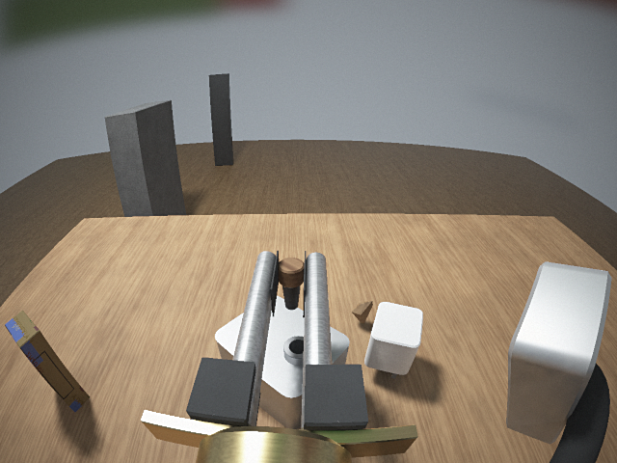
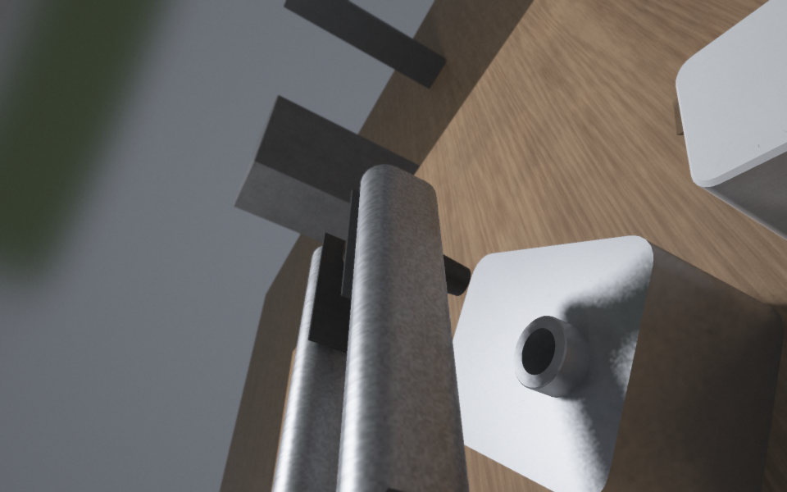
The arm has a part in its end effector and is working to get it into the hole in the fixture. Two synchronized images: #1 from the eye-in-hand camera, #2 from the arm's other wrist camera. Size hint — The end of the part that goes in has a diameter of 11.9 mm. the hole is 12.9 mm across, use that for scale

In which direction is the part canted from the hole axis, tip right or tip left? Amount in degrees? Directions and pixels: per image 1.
0°

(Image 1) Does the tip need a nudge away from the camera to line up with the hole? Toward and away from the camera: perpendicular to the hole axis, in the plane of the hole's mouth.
no

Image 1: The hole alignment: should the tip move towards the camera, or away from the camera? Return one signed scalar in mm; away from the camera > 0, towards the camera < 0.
-21.8
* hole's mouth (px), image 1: (298, 346)
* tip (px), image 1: (291, 305)
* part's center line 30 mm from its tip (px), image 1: (291, 271)
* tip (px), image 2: (461, 281)
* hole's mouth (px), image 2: (537, 351)
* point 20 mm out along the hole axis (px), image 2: (477, 327)
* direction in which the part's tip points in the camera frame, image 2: [0.87, 0.37, 0.34]
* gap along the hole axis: 18.3 mm
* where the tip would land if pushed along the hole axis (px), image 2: (510, 302)
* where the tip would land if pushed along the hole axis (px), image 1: (292, 323)
